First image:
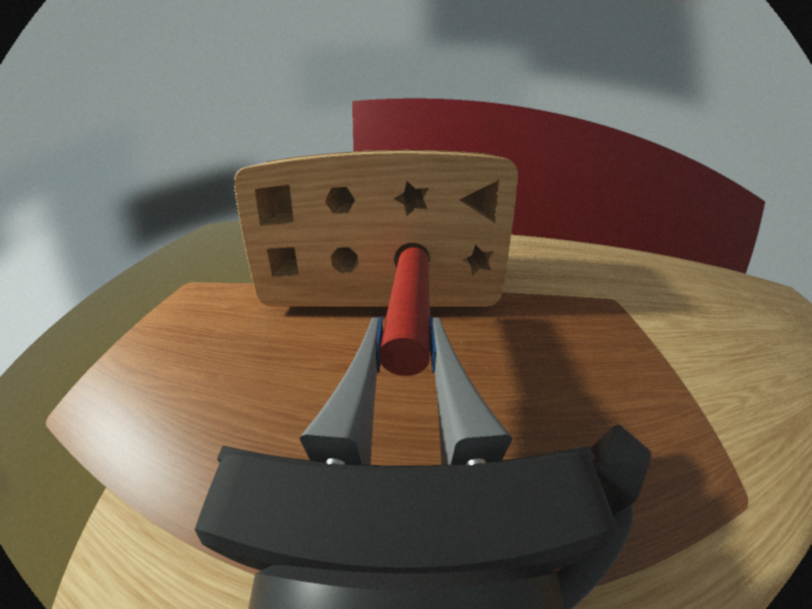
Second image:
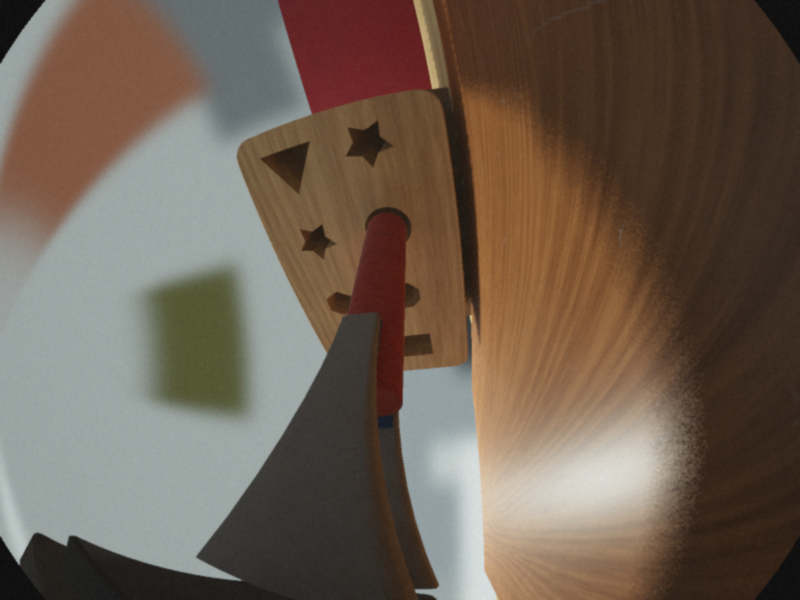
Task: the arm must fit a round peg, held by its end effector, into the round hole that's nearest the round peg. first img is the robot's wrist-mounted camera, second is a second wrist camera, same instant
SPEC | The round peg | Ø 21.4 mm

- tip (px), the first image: (414, 261)
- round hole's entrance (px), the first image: (412, 259)
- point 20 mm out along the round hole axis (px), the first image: (412, 270)
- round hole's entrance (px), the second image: (388, 228)
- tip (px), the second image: (386, 229)
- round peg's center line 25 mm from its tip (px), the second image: (383, 255)
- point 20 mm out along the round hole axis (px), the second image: (384, 245)
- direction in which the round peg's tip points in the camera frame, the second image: [0.03, -0.68, 0.73]
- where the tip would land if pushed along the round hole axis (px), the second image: (387, 226)
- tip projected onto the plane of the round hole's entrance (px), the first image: (413, 259)

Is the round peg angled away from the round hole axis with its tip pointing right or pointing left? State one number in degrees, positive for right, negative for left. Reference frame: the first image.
4

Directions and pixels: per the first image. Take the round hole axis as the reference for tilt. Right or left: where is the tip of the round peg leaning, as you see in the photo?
right

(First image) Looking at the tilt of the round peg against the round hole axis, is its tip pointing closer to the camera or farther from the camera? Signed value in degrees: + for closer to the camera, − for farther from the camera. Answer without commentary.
1
